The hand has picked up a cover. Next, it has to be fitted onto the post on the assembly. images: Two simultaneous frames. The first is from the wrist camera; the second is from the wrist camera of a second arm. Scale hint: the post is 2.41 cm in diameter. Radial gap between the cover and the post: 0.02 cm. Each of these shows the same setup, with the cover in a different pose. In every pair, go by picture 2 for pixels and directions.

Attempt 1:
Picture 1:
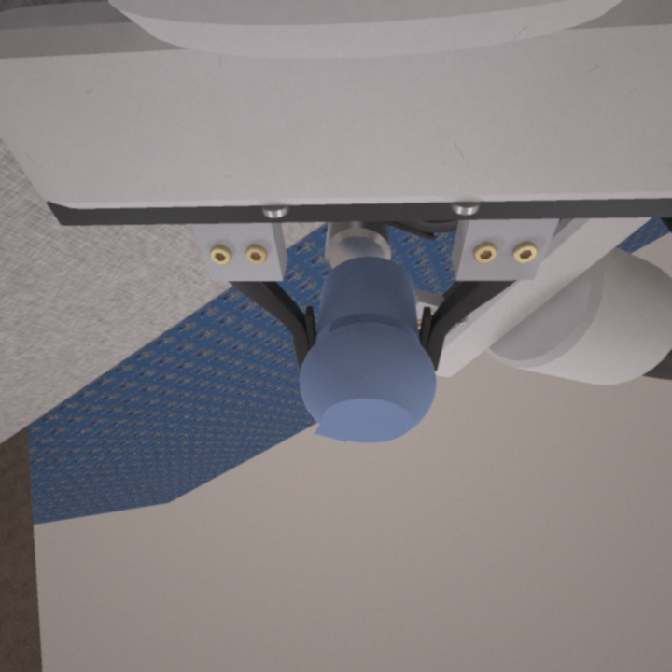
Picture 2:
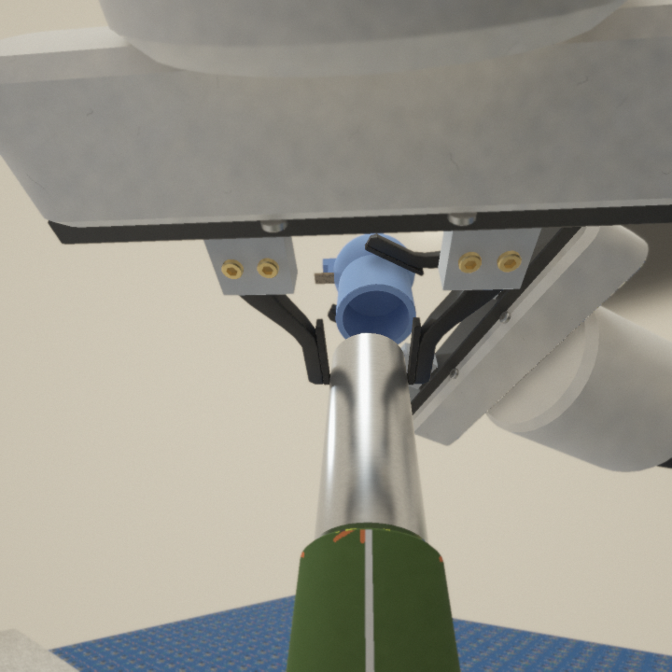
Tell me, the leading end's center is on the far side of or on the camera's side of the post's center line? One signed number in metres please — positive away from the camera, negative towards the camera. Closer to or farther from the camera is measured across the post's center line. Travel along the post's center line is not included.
-0.0027

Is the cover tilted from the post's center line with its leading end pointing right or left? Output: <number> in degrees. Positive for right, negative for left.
0

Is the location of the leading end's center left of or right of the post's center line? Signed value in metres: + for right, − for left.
+0.0030

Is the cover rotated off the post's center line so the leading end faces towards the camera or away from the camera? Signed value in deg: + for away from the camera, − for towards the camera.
0

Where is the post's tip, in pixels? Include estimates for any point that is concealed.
x=368, y=358

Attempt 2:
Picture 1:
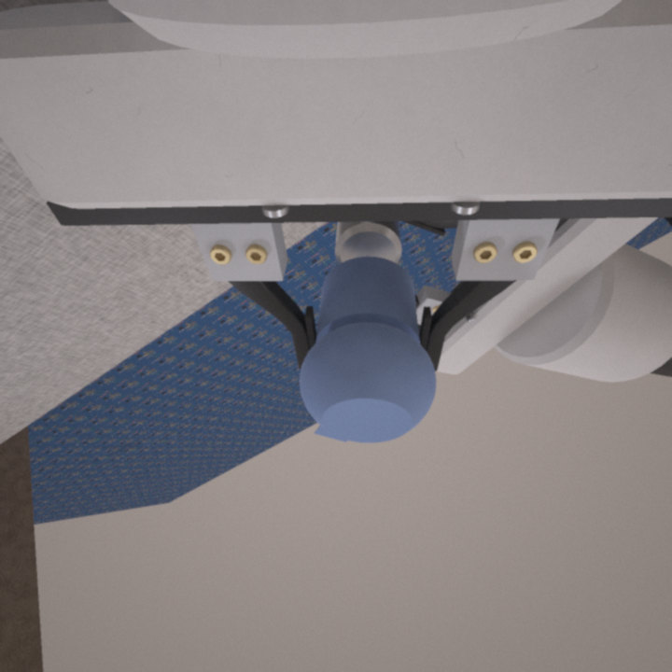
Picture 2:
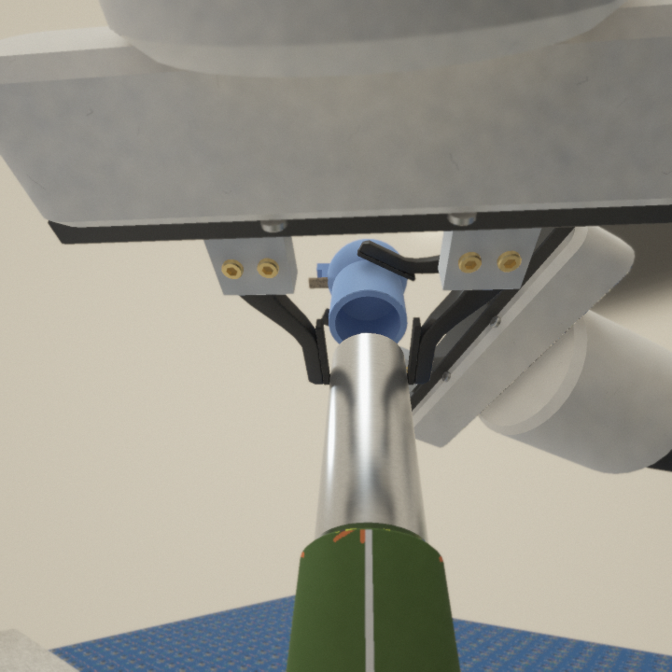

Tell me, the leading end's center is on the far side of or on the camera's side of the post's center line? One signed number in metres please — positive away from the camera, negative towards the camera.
0.0000

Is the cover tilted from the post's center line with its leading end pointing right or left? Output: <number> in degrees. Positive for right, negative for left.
0

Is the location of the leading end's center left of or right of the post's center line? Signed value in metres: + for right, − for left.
0.0000

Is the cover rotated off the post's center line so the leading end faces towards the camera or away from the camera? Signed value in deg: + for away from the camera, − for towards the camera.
0

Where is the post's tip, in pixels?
x=368, y=358

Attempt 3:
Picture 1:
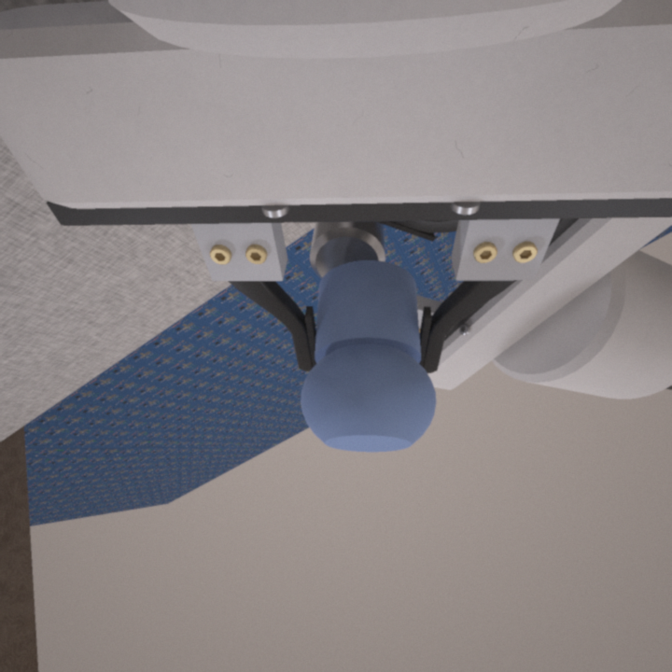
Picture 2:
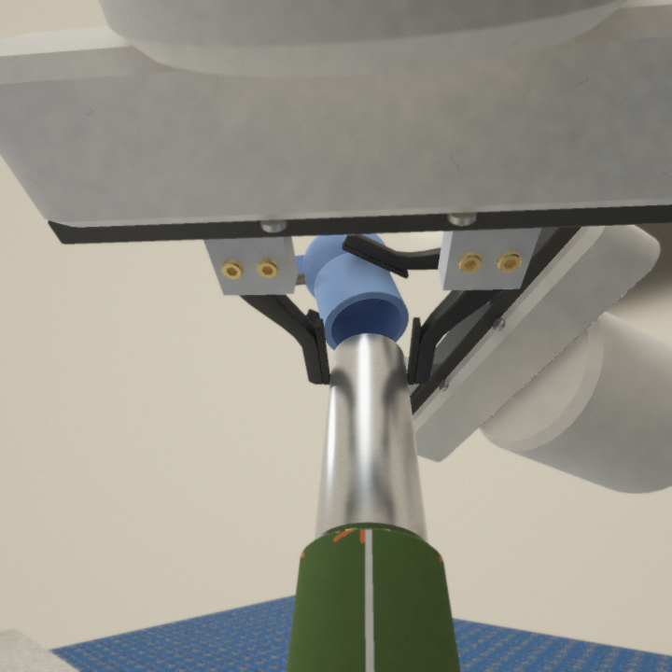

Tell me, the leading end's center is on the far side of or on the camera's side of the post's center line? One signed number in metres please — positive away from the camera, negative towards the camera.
-0.0074

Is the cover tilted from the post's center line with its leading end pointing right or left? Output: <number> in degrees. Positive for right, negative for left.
+13

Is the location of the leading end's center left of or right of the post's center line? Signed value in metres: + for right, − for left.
-0.0003

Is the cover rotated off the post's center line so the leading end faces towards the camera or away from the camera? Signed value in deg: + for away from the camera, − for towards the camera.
+8

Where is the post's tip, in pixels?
x=368, y=358

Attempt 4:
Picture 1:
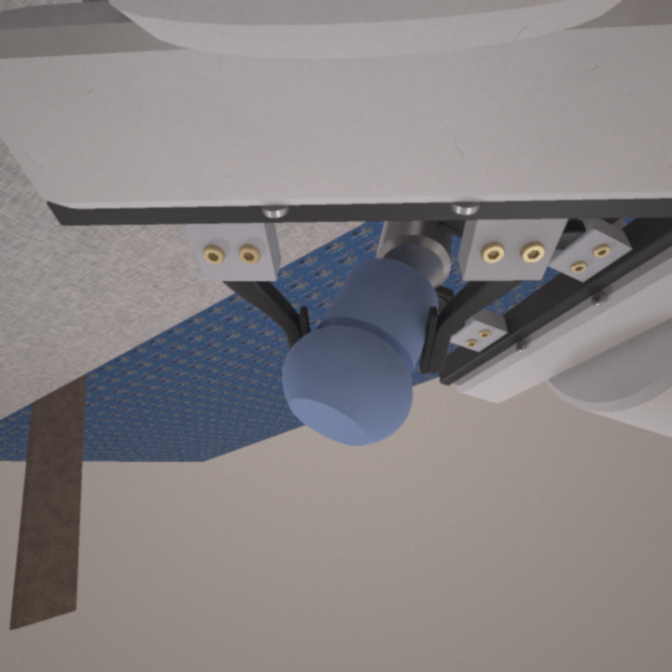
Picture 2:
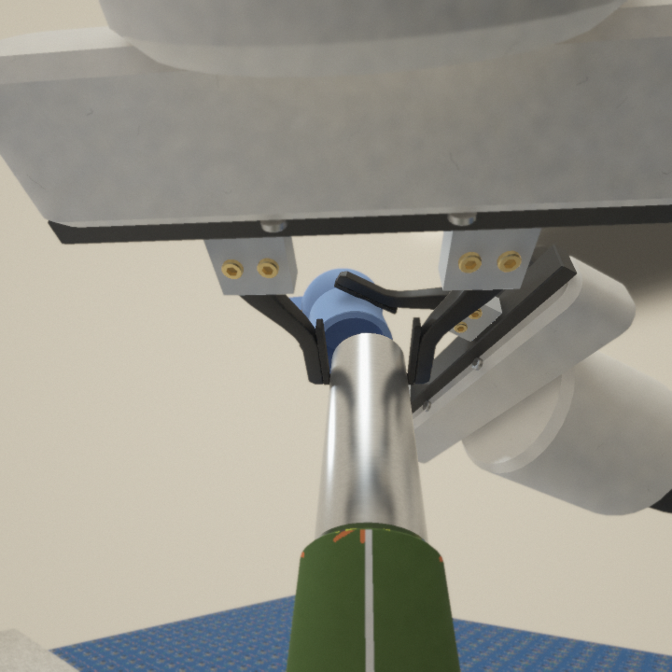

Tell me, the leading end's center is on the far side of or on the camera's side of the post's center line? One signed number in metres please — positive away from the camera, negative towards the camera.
+0.0026

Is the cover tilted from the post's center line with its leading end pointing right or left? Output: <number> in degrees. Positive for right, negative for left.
+9

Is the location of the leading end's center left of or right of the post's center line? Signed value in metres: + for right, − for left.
-0.0054

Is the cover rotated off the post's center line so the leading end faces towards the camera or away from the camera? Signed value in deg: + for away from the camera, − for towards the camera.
-9

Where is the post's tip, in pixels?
x=368, y=358

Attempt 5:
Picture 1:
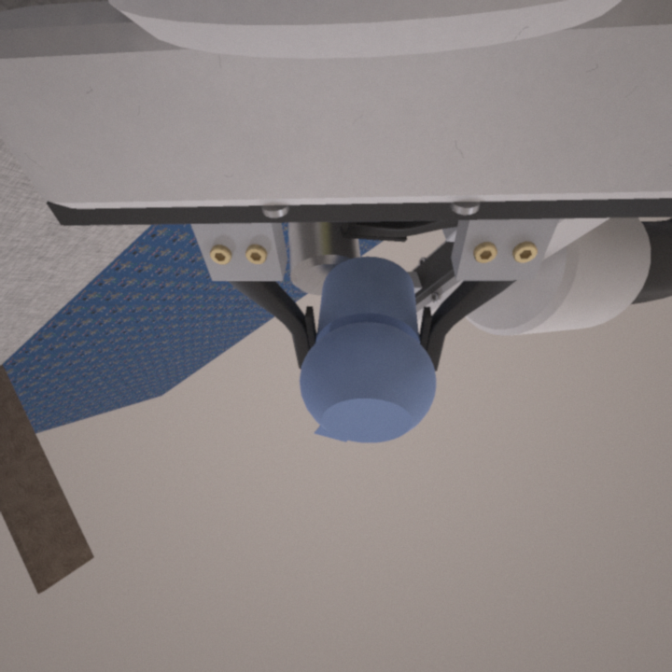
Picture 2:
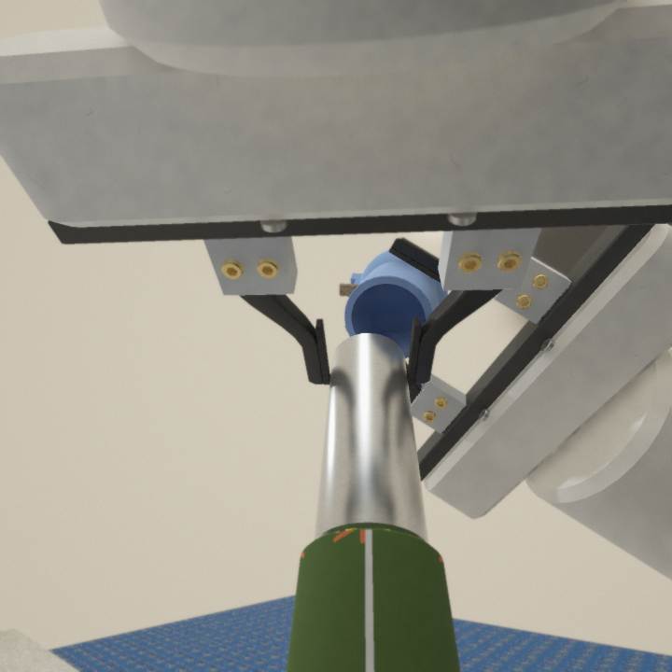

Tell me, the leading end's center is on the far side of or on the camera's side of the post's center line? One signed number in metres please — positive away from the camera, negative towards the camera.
-0.0110

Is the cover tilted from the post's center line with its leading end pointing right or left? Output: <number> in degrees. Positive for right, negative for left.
-12

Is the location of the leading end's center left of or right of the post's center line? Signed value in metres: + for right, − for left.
+0.0069

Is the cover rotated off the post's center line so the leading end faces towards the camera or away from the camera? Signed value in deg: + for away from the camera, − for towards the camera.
-16

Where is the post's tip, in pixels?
x=368, y=358
